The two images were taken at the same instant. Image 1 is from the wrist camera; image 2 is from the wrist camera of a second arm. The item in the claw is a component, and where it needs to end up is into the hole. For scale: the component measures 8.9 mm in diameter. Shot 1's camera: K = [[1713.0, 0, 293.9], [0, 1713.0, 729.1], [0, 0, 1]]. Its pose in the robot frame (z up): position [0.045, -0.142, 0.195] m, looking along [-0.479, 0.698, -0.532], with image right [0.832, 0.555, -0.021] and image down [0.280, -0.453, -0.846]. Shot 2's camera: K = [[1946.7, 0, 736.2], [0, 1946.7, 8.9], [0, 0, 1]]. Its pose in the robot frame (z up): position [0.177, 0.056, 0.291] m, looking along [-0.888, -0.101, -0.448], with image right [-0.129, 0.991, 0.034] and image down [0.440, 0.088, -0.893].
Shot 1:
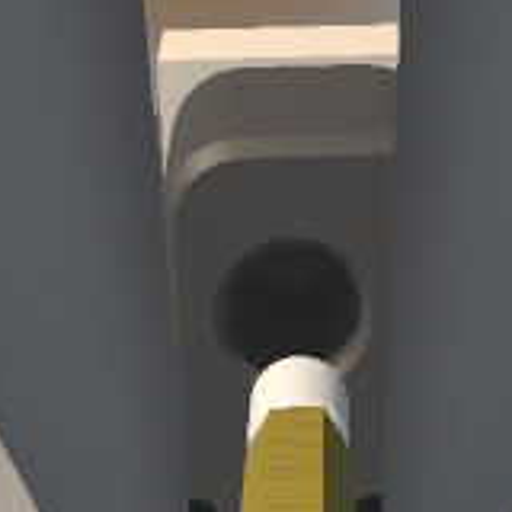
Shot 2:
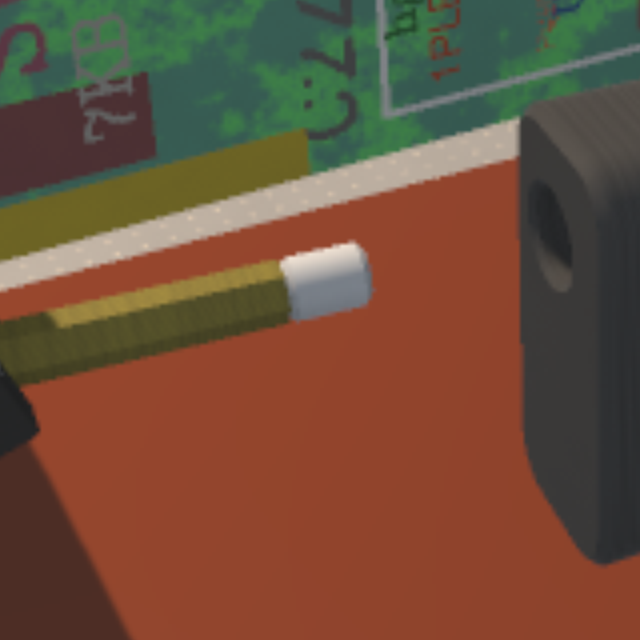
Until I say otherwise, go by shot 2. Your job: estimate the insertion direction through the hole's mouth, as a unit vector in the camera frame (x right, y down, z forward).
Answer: [0.89, -0.18, 0.43]
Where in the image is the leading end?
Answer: [365, 272]
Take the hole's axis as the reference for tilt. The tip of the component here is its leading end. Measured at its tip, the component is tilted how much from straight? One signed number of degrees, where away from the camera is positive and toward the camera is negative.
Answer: -2°
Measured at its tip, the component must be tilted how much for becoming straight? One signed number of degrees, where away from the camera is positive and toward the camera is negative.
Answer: +2°
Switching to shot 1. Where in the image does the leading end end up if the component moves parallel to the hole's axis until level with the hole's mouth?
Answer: [293, 303]
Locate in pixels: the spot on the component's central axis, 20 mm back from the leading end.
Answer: [296, 491]
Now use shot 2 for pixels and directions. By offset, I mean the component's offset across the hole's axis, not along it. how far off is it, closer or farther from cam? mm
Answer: closer, 1 mm
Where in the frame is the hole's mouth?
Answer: [549, 235]
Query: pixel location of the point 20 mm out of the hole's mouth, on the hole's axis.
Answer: [417, 268]
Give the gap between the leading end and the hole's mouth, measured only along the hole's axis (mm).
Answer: 27 mm
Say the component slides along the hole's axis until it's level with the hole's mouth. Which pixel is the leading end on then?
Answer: [549, 227]
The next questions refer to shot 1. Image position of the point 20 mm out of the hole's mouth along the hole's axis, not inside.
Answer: [297, 385]
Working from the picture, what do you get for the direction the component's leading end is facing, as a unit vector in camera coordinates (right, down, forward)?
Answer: [0.01, -0.54, 0.84]
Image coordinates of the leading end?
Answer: [299, 398]
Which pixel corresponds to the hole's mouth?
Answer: [293, 317]
